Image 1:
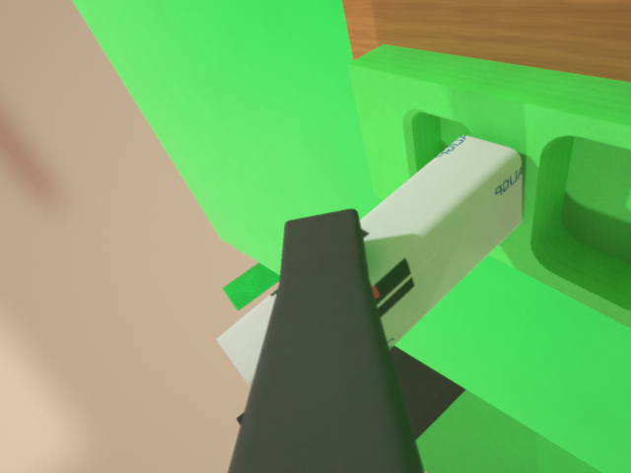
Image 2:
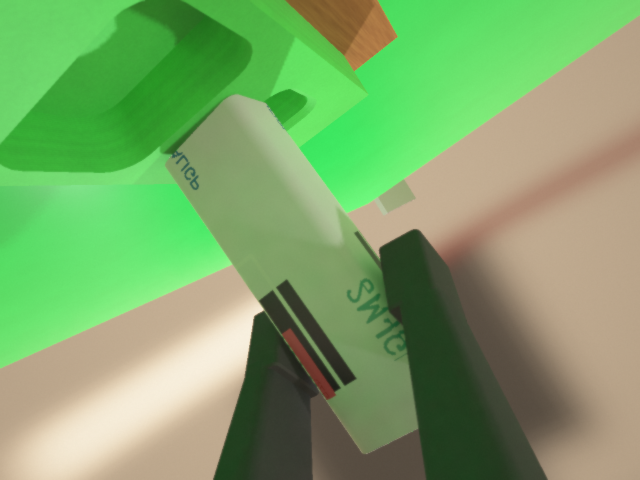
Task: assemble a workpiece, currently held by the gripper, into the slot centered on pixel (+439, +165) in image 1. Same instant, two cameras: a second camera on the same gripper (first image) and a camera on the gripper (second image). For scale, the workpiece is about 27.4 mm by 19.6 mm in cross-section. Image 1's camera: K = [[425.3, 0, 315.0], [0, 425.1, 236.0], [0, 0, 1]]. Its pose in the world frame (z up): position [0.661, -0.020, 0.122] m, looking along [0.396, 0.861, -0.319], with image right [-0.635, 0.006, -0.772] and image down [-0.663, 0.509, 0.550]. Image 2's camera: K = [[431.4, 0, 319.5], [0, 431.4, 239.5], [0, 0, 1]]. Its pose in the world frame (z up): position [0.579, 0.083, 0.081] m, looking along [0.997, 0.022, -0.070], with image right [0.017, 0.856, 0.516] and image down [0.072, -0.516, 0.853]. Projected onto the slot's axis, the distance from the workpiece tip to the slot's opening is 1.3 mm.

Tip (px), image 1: [490, 180]
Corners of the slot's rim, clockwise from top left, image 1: [405, 111], [471, 130], [472, 219], [415, 192]
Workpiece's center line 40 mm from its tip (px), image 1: [392, 268]
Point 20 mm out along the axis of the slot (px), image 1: [395, 198]
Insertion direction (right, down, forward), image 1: [0.77, -0.55, 0.32]
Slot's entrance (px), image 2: [259, 132]
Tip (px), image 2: [217, 135]
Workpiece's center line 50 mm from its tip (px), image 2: [328, 292]
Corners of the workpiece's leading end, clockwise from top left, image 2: [230, 92], [270, 104], [206, 168], [159, 168]
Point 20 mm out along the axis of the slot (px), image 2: [293, 188]
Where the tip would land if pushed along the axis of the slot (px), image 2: [214, 131]
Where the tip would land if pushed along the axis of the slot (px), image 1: [493, 178]

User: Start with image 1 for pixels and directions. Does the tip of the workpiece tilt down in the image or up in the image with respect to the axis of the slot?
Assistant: Up

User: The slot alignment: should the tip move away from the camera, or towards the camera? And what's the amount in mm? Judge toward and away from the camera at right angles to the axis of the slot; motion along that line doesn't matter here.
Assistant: Away, 15.4 mm

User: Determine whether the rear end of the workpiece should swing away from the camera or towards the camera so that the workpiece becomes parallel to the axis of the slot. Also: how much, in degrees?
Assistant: Towards, 4 degrees

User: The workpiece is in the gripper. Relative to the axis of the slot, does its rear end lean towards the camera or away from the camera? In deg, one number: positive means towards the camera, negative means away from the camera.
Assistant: -4
